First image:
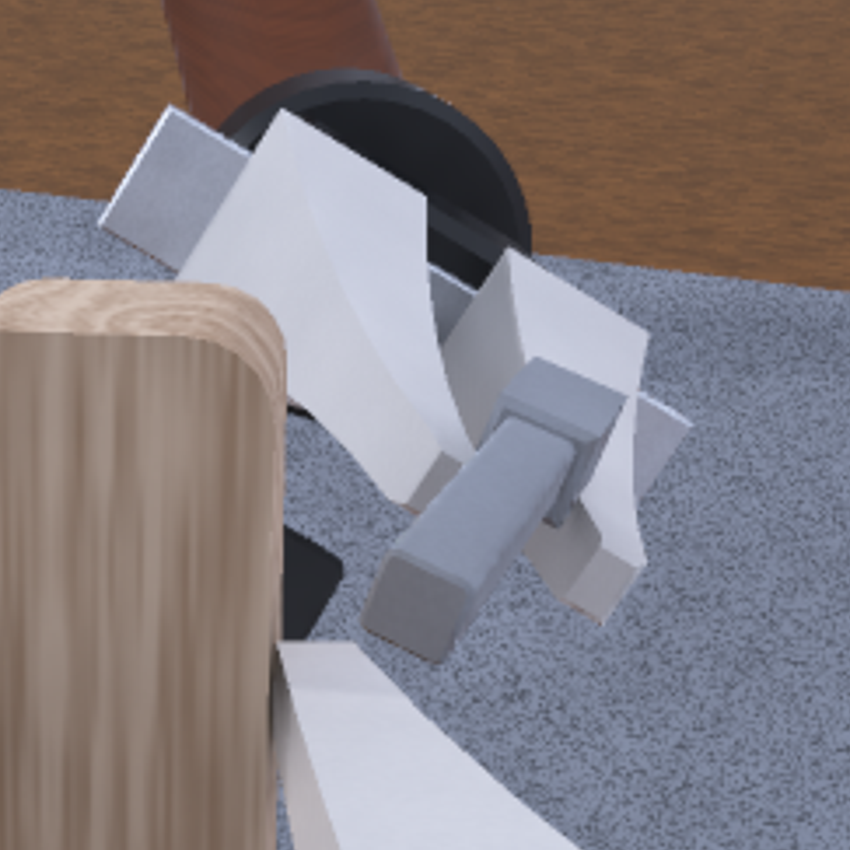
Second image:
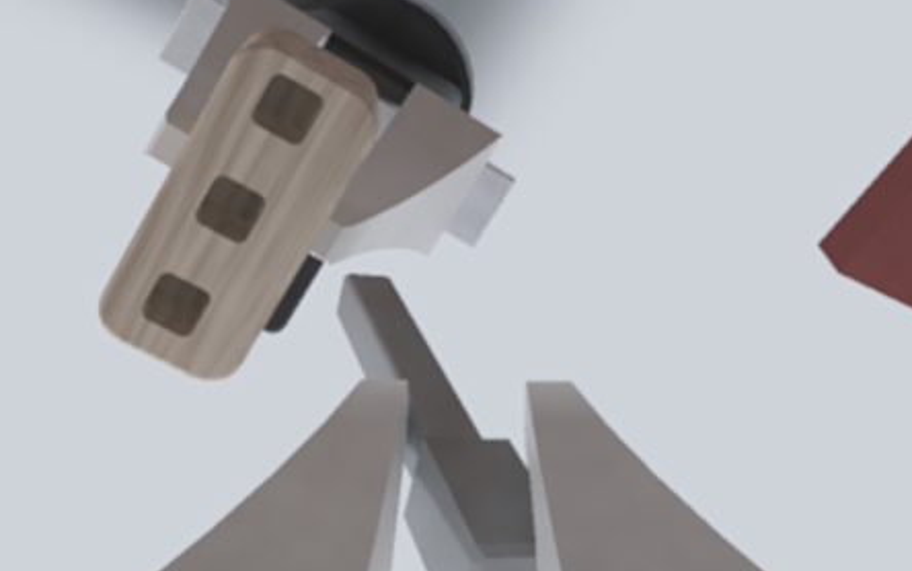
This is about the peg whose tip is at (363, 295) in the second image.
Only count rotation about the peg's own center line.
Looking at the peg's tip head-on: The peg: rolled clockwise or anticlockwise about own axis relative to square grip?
Anticlockwise

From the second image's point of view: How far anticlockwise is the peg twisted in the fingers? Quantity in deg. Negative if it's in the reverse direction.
-14

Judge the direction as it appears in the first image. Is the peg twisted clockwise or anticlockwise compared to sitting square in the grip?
Anticlockwise
